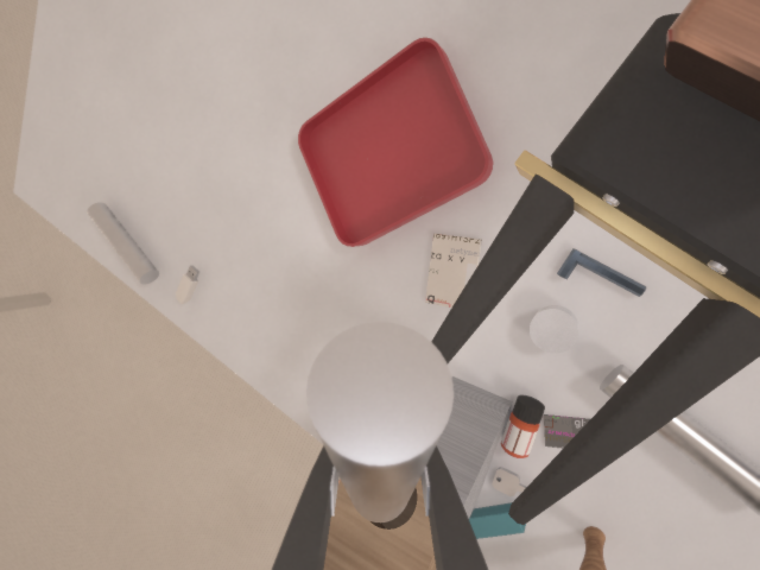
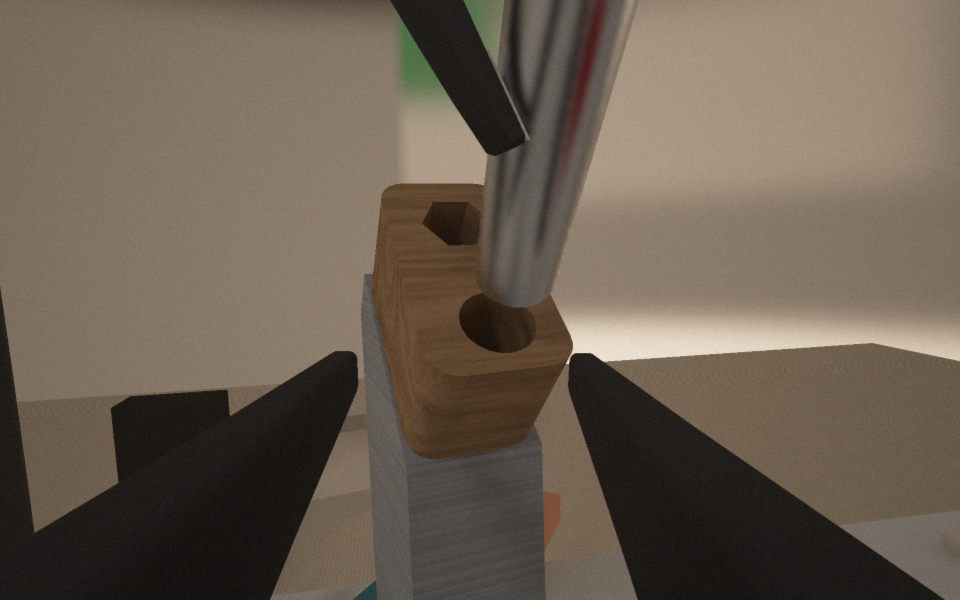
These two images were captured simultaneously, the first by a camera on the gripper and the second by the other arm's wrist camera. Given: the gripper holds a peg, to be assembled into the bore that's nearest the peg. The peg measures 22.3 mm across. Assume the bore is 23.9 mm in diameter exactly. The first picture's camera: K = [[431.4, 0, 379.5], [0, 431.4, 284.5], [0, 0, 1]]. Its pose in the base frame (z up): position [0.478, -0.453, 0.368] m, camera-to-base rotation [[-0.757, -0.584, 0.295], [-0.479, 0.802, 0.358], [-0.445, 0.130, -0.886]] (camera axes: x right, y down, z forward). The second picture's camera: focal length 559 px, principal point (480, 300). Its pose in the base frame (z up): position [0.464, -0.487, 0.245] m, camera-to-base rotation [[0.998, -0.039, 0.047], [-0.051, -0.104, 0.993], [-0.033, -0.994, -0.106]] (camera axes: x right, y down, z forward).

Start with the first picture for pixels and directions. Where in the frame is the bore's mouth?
(388, 496)

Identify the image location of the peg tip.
(379, 488)

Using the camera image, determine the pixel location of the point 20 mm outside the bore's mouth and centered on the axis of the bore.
(379, 489)

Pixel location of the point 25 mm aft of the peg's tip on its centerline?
(379, 478)

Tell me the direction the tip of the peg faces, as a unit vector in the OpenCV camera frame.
[0.00, 0.54, 0.84]

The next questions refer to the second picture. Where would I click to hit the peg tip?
(515, 274)

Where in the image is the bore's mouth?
(497, 321)

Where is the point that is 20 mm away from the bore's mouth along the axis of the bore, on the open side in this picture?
(515, 274)

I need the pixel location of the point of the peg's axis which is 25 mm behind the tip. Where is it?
(528, 208)

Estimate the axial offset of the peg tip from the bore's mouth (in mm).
19.8

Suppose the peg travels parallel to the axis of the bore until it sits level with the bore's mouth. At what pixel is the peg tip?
(498, 321)

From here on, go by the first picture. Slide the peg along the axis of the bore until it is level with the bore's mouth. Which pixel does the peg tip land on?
(388, 495)

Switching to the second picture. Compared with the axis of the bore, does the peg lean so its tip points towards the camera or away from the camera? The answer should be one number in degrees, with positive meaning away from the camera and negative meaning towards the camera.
8

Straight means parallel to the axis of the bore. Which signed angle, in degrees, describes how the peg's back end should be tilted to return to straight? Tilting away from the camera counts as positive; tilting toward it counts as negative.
+8°

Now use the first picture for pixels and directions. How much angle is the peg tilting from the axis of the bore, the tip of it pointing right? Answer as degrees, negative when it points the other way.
-10

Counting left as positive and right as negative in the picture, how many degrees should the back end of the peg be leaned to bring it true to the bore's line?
10°

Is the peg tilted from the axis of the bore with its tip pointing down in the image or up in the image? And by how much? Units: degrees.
1 degree up

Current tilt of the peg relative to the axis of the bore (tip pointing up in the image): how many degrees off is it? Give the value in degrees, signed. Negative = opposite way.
1
